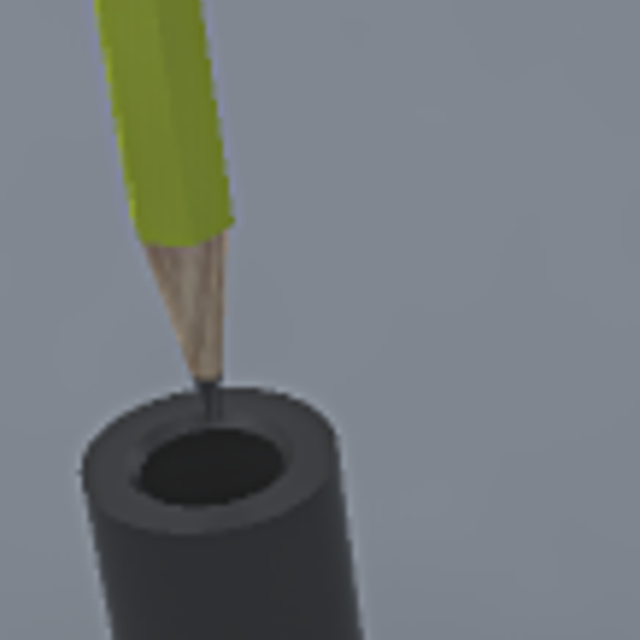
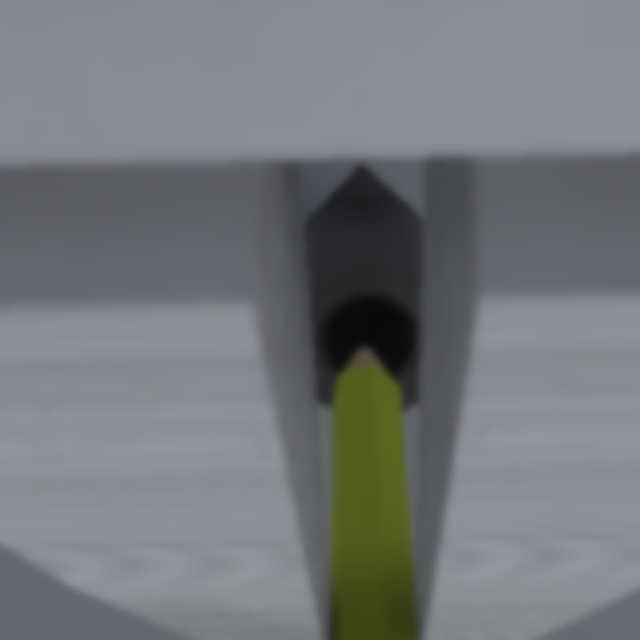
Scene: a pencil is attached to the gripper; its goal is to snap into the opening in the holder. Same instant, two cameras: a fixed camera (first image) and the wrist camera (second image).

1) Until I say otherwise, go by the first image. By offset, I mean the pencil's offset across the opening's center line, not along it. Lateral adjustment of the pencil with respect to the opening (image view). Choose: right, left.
Left
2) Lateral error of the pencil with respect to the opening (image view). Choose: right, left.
Right
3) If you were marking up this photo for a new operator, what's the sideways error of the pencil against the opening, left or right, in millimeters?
Right, 1 mm
